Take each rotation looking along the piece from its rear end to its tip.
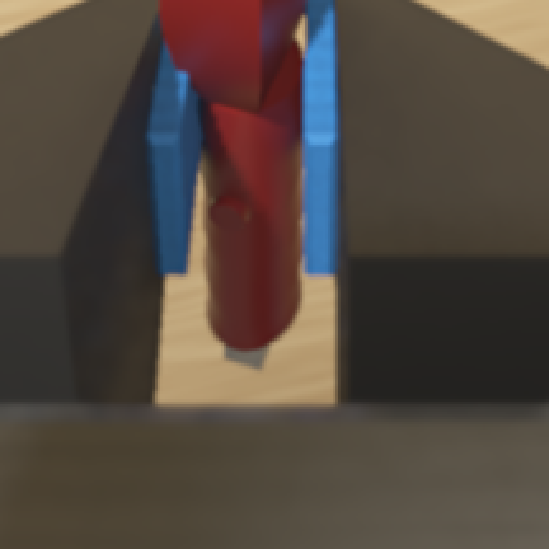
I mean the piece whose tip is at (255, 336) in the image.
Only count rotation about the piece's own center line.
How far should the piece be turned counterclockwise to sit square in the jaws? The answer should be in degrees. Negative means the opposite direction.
18

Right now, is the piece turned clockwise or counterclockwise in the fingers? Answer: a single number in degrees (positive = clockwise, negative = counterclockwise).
18
